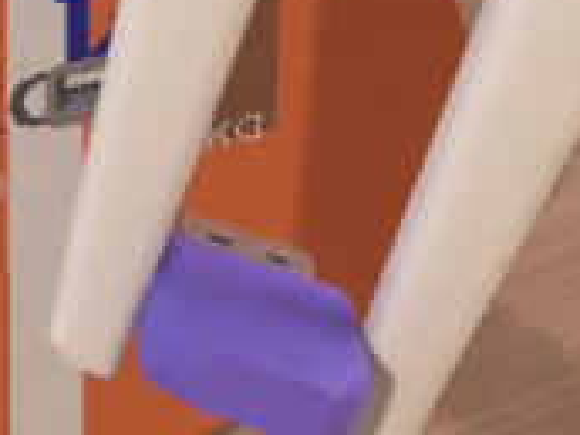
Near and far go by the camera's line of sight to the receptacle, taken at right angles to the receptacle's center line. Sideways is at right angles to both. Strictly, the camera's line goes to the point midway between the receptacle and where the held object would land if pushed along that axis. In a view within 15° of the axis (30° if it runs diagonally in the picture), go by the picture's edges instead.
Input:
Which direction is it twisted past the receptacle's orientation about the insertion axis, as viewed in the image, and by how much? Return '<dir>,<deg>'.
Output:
clockwise,23
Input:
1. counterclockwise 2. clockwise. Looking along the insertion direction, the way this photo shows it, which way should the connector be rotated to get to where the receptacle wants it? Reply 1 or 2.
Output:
1
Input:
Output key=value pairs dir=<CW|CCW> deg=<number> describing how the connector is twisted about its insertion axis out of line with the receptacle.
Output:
dir=CW deg=23
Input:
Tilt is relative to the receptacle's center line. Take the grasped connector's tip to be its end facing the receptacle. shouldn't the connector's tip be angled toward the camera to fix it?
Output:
yes
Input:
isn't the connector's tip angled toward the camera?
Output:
no
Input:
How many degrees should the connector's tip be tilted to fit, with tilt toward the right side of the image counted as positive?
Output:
-8°
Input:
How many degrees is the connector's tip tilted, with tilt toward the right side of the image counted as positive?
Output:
8°
